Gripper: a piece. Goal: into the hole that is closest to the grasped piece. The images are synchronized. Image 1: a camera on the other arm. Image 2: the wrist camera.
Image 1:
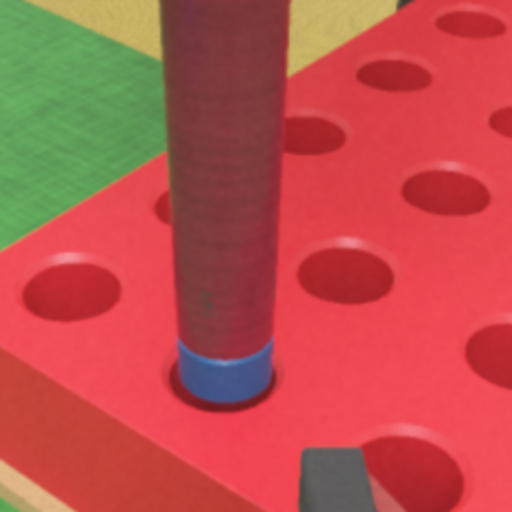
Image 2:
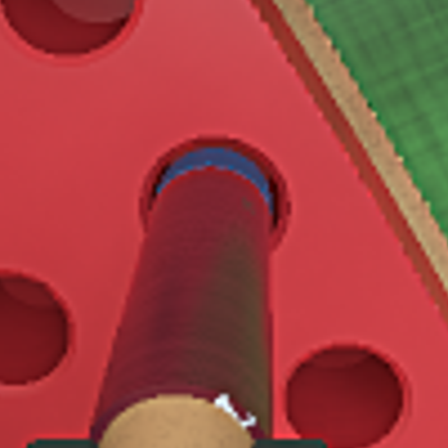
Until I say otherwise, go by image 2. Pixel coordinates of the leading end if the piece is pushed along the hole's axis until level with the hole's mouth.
(213, 200)

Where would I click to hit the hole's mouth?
(214, 208)

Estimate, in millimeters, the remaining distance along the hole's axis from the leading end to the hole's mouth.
0.2 mm

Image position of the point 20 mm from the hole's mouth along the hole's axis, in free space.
(208, 253)

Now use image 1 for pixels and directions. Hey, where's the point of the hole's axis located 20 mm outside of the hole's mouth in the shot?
(222, 283)

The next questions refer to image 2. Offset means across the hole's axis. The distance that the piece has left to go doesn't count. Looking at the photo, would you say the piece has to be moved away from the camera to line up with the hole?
Yes

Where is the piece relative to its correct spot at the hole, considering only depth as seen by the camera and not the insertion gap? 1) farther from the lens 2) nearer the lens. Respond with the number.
2

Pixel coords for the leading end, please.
(213, 200)

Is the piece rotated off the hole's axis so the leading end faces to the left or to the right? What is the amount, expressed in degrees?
Left, 0.1°

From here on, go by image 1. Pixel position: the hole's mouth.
(222, 370)

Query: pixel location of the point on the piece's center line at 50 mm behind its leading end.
(225, 117)

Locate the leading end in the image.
(225, 374)

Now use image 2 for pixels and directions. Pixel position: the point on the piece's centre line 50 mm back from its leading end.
(195, 336)

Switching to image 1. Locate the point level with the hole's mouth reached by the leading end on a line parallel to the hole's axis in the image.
(225, 374)
